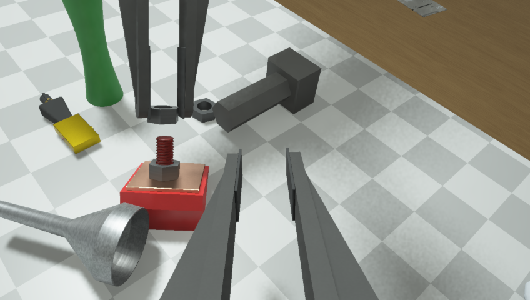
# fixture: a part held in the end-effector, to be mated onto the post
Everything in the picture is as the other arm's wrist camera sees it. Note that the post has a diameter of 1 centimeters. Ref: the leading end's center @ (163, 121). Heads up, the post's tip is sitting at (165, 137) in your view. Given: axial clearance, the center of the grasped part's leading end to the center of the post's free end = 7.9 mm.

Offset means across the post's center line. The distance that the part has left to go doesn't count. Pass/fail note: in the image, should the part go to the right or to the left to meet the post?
To the right

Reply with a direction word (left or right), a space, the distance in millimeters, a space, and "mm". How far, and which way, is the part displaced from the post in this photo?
left 1 mm

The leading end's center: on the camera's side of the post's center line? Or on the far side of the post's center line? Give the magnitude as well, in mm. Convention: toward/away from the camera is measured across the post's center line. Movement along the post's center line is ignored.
Hard to tell from this view: probably between 1 mm to the camera's side and 9 mm to the far side. I'd look again from closer, or from another side.
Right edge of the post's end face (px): (173, 137)
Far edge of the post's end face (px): (165, 135)
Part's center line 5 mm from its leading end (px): (163, 113)
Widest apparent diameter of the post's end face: 17 px
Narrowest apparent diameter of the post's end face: 4 px
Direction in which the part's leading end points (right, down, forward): [-0.06, 0.97, 0.23]
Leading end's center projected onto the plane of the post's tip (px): (163, 135)
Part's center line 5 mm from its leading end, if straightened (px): (163, 113)
